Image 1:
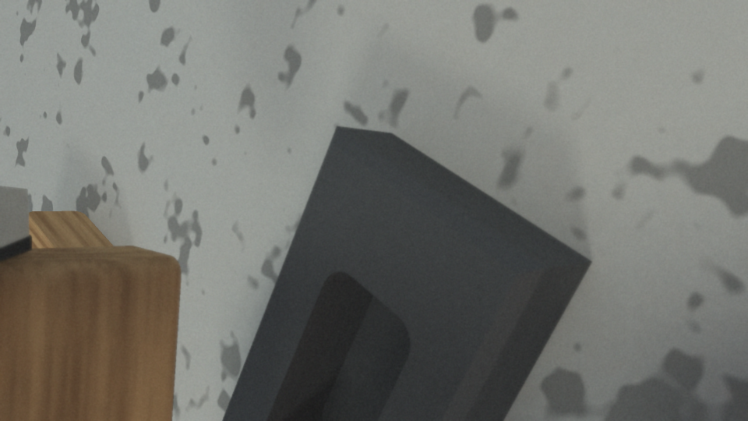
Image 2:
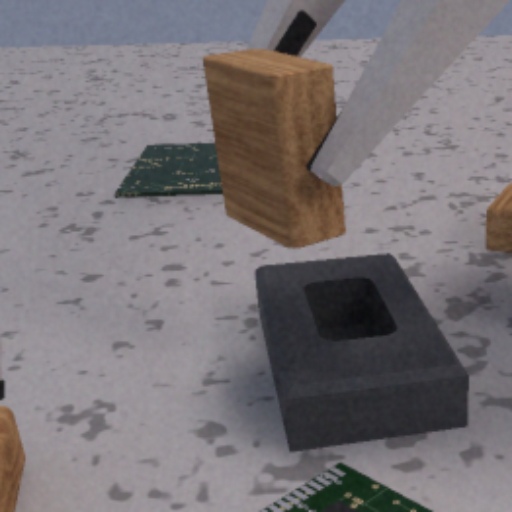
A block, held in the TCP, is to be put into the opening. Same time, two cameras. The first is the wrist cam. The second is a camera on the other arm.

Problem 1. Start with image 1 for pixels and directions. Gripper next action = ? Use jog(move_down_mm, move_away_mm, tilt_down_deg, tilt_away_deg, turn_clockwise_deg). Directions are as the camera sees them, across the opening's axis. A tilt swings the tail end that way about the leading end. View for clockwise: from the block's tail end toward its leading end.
jog(9.6, -10.1, 1, -1, 24)

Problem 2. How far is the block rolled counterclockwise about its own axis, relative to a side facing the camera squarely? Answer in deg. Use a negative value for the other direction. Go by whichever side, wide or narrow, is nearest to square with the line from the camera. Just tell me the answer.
-19
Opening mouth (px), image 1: (329, 394)
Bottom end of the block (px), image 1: (145, 366)
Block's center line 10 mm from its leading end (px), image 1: (72, 379)
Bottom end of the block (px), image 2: (284, 223)
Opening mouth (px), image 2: (348, 306)
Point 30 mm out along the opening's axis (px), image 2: (342, 186)
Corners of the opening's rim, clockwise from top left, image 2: (301, 283), (370, 276), (401, 333), (322, 343)
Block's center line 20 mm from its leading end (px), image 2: (273, 134)
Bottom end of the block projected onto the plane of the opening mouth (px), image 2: (291, 314)
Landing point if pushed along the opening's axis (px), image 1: (273, 342)

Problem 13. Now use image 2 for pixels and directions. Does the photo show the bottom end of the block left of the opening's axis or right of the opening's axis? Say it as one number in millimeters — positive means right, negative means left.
-13.7
